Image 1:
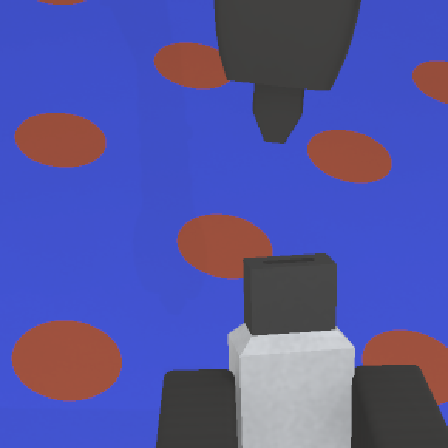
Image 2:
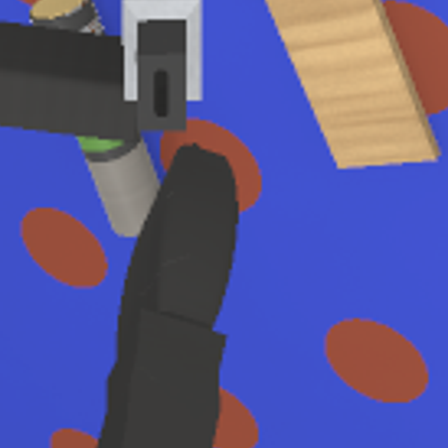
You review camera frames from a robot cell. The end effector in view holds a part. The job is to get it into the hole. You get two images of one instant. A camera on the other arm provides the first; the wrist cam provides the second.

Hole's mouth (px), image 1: (289, 260)
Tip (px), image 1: (274, 142)
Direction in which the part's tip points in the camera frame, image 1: [-0.07, 0.91, 0.40]
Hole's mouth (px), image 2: (161, 93)
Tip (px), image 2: (192, 150)
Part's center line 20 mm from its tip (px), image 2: (172, 306)
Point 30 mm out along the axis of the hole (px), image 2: (158, 288)
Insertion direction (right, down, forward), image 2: [0.05, -0.64, 0.76]
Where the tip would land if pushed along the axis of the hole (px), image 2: (191, 86)
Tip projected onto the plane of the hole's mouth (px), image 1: (276, 255)
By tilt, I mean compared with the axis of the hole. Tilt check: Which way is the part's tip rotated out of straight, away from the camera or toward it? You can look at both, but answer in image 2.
The tip is rotated 5° toward the camera.
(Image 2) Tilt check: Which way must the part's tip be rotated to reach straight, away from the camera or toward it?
The tip must be rotated 5° away from the camera.
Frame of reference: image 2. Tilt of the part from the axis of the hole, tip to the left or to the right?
Right
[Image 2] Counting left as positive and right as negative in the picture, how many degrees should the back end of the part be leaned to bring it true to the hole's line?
-5°
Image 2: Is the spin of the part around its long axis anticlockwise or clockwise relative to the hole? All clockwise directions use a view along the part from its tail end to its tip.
Clockwise
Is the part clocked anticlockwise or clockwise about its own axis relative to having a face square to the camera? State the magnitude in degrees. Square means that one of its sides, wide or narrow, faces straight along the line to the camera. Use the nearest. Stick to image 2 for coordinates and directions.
14° clockwise
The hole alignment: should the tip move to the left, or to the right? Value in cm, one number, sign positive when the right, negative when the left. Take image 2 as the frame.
-0.28
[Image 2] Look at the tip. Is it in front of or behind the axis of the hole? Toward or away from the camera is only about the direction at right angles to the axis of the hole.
In front
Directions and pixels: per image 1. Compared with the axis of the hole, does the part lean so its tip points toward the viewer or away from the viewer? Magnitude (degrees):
4° away
